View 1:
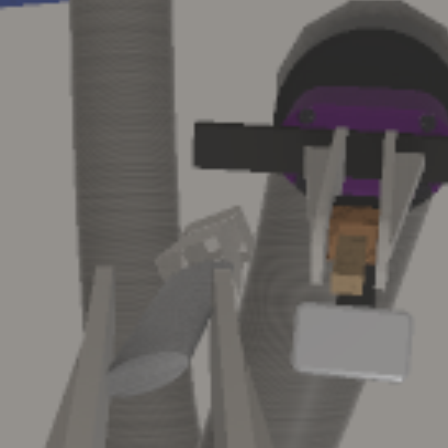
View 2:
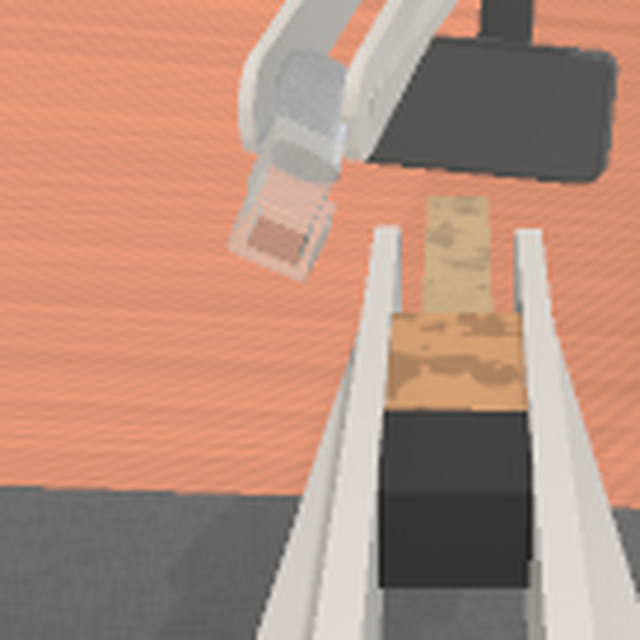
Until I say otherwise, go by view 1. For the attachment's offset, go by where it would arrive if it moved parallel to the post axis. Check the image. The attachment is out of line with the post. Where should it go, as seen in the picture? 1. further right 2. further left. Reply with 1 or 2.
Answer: 1
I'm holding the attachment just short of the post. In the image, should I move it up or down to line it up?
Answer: down
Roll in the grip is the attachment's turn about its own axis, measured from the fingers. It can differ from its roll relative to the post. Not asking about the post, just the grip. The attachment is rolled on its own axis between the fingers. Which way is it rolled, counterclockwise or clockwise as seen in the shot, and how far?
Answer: Counterclockwise, 24°
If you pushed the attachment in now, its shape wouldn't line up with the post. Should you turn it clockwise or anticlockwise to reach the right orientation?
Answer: Turn it clockwise.
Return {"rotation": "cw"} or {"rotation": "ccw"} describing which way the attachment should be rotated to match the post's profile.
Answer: {"rotation": "cw"}
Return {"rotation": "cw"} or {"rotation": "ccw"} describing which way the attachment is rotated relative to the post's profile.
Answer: {"rotation": "ccw"}
